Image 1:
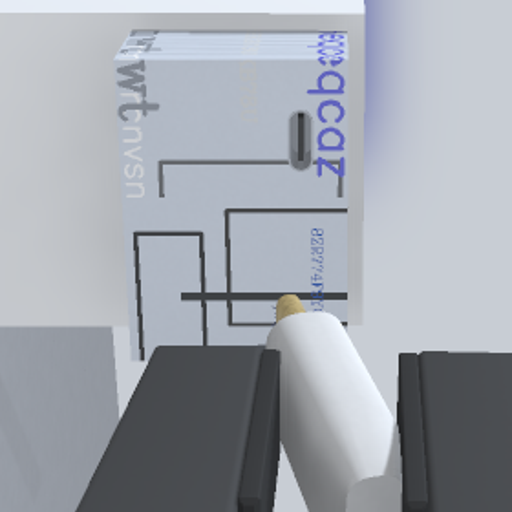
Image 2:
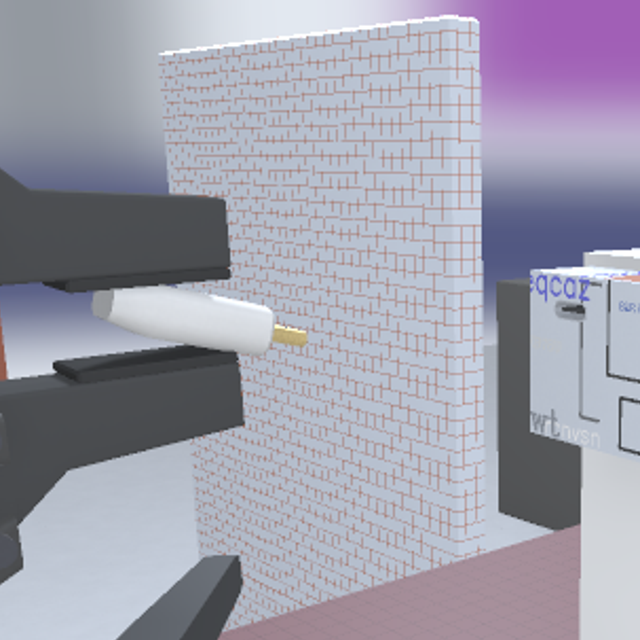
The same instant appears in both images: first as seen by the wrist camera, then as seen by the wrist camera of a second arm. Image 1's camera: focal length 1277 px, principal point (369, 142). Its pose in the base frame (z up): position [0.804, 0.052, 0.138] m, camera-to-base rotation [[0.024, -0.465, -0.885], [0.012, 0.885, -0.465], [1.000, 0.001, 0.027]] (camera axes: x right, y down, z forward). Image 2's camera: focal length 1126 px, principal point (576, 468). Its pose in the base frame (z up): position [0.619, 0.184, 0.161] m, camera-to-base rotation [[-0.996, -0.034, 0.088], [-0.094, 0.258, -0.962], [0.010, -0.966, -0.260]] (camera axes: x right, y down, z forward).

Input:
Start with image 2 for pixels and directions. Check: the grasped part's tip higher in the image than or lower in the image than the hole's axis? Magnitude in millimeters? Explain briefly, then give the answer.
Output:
Tip at (295, 337), hole at (570, 310)
Gap along the axis ≈ 58.8 mm
Pushed straight in, it lands at (570, 309)
Its miss has a component of 1.2 px toward the top of the picture
Scale that way ≈ 5.21 px/mm
Offset = 1.2 / 5.21 = 0.2 mm
=> higher, 0.2 mm
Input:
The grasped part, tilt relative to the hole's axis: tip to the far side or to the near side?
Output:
far side
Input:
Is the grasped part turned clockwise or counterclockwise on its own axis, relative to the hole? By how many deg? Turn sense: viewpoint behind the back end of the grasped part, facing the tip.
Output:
clockwise, 1°
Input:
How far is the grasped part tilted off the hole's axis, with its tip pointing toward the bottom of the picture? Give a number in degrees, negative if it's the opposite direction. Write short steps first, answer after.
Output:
Tip at (295, 337)
30 mm back along its center line: (109, 302)
If it were straight, that would be at (105, 356)
The difference has a component of 53.0 px toward the top of the picture
At about 7.11 px/mm, that's 53.0 / 7.11 = 7.5 mm
Its back end leans asin(7.5 / 30) = 14° that way, so its tip points toward the bottom of the picture
=> 14
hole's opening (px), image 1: (300, 141)
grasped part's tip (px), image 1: (287, 329)
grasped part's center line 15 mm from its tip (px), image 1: (324, 408)
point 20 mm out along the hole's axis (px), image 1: (296, 191)
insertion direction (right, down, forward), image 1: [-0.02, -0.33, 0.94]
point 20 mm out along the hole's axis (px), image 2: (488, 319)
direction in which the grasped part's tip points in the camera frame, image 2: [0.70, 0.08, 0.71]
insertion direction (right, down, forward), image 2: [0.75, -0.16, 0.64]
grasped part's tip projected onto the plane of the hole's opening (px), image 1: (302, 140)
